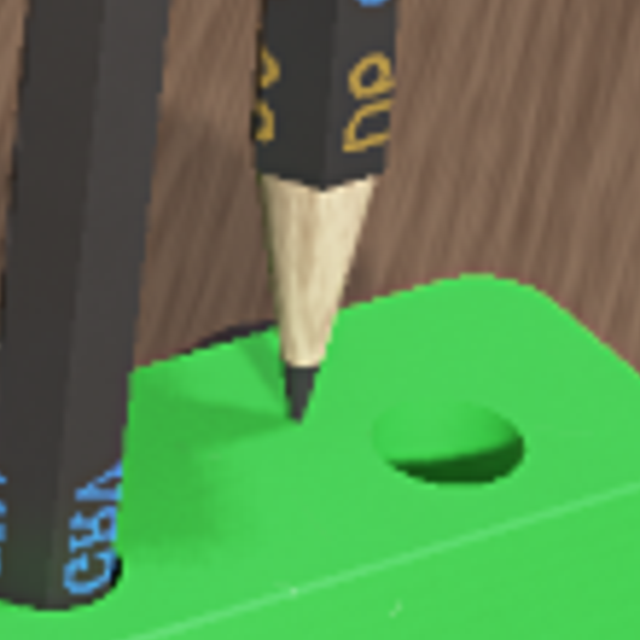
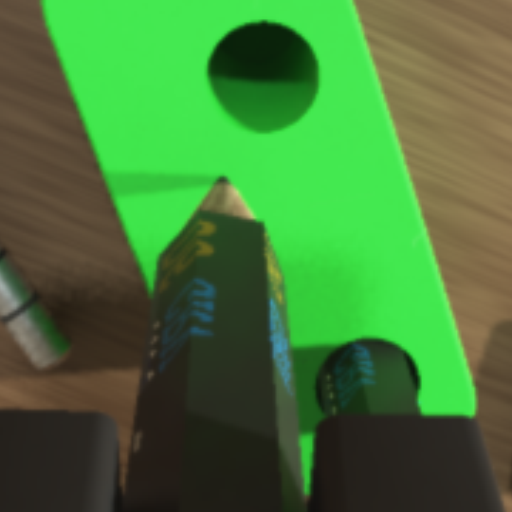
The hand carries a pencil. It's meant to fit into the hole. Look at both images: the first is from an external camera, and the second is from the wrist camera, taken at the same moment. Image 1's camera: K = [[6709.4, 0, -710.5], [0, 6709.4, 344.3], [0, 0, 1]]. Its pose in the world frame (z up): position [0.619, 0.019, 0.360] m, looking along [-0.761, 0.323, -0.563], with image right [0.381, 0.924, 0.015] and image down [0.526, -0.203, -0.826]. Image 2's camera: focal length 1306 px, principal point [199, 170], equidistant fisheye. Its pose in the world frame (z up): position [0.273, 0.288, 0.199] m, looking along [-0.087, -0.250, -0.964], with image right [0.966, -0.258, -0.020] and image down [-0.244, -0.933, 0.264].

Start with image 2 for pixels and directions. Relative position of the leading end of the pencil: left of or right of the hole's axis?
left

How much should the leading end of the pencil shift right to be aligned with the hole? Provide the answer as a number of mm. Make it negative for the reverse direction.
4.0

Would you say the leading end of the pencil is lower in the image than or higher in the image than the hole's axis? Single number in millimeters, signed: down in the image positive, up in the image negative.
10.7

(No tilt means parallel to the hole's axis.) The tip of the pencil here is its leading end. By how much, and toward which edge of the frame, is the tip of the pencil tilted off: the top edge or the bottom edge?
2° toward the top edge

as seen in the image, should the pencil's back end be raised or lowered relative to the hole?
it should be raised.
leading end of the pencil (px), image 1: [296, 419]
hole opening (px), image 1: [447, 442]
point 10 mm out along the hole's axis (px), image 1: [462, 332]
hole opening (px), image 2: [262, 77]
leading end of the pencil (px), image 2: [223, 180]
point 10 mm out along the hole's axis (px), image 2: [265, 98]
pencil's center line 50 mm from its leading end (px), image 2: [218, 409]
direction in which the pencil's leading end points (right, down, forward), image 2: [0.02, -0.30, 0.95]
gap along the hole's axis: 0.2 mm
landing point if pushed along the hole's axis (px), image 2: [223, 179]
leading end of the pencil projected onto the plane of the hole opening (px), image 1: [296, 421]

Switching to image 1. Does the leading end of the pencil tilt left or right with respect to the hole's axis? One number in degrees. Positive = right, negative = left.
2

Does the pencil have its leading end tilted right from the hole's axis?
yes
